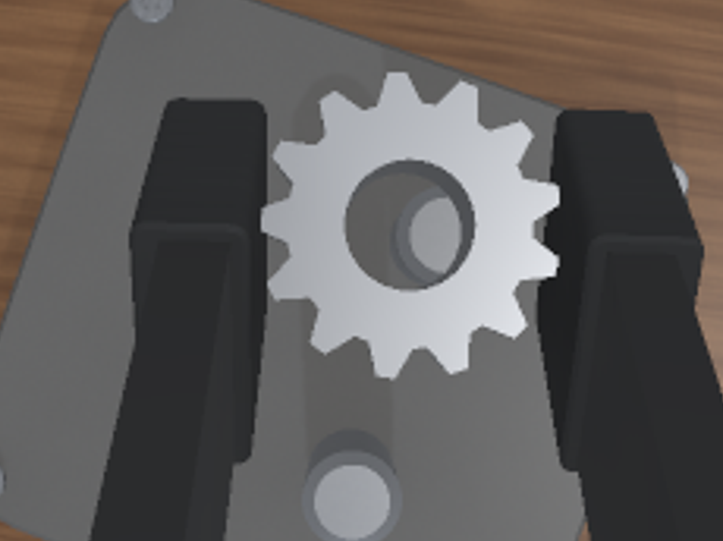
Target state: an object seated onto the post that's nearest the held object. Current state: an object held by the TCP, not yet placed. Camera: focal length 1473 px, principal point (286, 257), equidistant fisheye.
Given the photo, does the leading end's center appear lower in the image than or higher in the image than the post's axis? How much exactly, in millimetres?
lower, 0.1 mm

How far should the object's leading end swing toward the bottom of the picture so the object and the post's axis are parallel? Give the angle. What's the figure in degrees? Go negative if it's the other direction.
0
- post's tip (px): (447, 235)
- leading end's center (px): (402, 231)
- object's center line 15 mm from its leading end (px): (408, 226)
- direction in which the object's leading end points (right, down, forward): [0.04, 0.02, 1.00]

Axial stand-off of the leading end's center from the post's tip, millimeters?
Unclear from nearly end-on: roughly 1 to 20 mm. A side view would help.
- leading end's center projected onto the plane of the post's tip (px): (398, 235)
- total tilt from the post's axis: 0°
